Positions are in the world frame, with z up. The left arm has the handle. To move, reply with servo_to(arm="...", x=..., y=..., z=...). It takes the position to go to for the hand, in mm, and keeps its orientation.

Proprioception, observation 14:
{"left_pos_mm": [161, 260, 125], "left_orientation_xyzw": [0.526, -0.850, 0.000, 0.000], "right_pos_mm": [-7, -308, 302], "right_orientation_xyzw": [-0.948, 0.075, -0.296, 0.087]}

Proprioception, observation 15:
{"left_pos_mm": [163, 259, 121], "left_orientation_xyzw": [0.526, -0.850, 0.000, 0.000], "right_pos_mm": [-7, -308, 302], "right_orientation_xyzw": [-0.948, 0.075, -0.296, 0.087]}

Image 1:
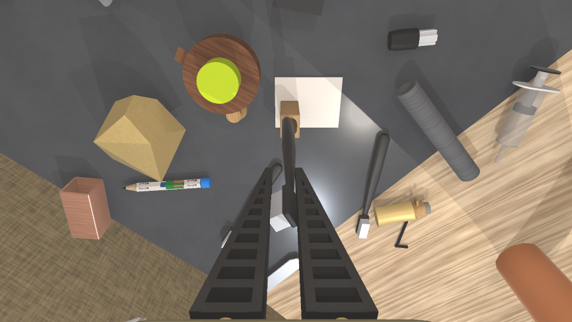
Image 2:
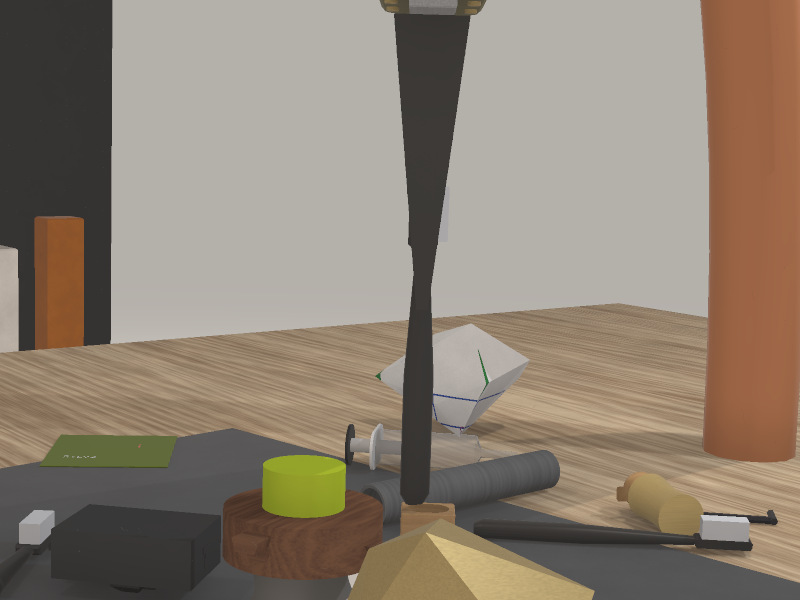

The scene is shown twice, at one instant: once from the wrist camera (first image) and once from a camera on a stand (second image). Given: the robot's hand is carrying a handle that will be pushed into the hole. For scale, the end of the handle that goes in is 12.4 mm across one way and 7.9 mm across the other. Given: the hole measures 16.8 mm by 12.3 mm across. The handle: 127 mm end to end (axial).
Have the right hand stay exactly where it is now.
servo_to(arm="right", x=-7, y=-308, z=302)
